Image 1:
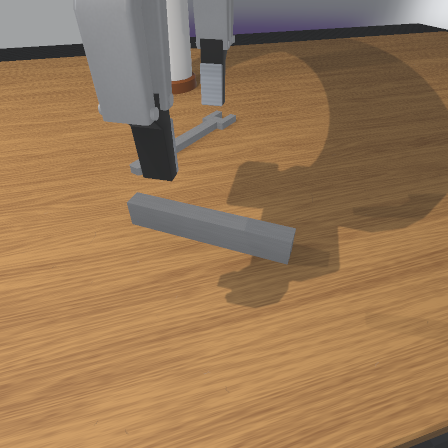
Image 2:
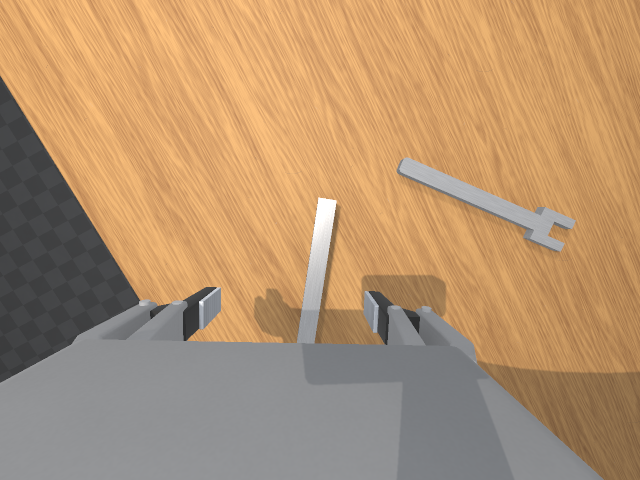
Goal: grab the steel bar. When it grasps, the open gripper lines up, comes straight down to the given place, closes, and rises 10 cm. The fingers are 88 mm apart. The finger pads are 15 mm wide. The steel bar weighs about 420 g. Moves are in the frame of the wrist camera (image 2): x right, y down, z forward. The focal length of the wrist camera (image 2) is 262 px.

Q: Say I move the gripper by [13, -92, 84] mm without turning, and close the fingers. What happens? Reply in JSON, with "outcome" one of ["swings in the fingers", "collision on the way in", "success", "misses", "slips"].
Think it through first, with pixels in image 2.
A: Open fingertips: [268, 179] and [362, 183]
Their height above the table: 8 mm
Way in: clear.
Between the pads: nothing. They close 8 mm to the side of it.
Answer: {"outcome": "misses"}

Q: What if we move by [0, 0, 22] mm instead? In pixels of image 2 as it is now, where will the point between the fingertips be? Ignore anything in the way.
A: [296, 293]

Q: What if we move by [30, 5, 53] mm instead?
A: [336, 292]
